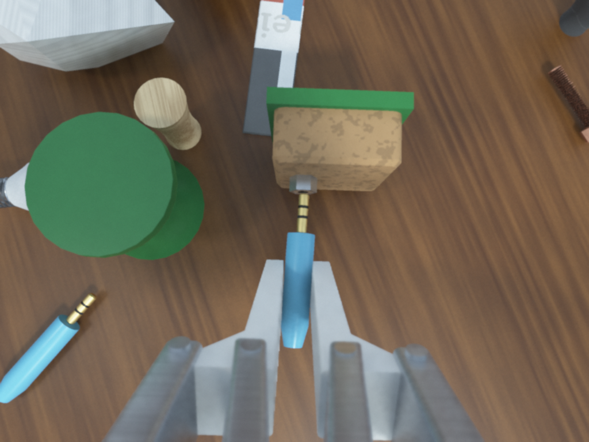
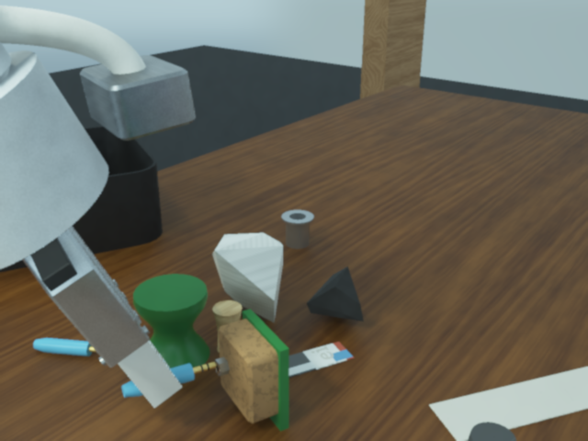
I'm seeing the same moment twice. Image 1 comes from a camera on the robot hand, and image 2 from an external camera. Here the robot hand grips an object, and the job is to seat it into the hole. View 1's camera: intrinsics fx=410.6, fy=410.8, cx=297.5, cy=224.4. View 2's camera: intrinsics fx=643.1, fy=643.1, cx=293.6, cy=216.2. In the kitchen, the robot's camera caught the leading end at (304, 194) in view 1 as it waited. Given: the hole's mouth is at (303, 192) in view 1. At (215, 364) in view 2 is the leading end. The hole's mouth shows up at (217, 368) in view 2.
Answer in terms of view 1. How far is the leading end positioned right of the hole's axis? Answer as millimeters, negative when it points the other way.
0

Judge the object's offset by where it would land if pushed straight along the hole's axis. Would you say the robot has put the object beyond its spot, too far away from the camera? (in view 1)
No

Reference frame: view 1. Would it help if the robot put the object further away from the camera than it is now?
Yes

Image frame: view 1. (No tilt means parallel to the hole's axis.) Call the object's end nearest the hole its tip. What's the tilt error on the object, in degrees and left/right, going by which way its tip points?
2° right

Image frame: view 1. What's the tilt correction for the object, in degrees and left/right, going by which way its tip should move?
2° left
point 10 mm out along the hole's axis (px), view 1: (302, 220)
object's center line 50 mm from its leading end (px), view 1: (293, 342)
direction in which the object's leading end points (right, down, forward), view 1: [0.08, -0.99, 0.13]
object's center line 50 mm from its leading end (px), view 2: (125, 390)
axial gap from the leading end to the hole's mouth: 1 mm
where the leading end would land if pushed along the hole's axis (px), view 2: (217, 364)
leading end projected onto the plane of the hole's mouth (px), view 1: (304, 190)

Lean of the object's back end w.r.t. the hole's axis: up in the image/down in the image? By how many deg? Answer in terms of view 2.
up, 2°

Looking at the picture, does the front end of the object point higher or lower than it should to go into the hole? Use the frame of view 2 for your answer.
lower
